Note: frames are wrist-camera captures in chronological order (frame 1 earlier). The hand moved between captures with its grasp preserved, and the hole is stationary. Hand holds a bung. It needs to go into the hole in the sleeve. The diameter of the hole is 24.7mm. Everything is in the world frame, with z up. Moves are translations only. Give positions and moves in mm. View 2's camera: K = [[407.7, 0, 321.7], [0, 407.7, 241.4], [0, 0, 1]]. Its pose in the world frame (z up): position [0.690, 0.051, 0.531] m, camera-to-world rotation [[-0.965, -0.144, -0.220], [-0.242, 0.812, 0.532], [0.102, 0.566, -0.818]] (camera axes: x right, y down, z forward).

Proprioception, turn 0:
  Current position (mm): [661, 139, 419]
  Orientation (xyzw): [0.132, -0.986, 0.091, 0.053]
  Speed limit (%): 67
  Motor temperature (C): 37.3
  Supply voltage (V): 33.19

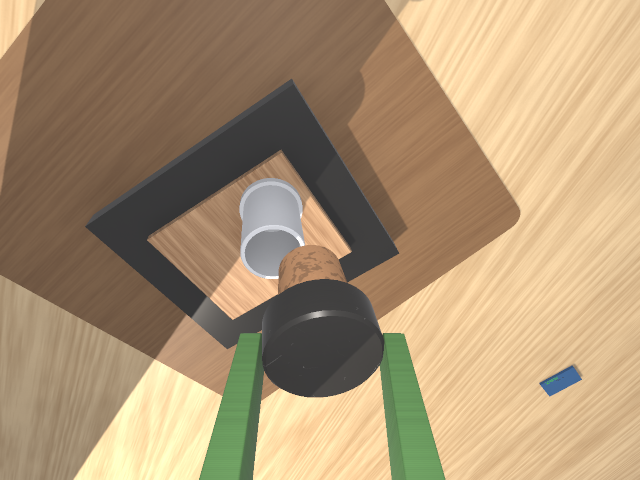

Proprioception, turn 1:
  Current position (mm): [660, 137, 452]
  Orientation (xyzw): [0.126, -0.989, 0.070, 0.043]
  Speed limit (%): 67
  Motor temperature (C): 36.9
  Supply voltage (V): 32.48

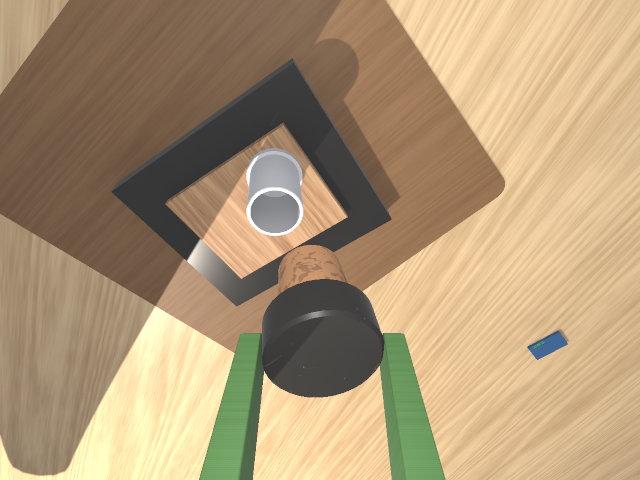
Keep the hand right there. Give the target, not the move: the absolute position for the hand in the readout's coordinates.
[660, 137, 452]
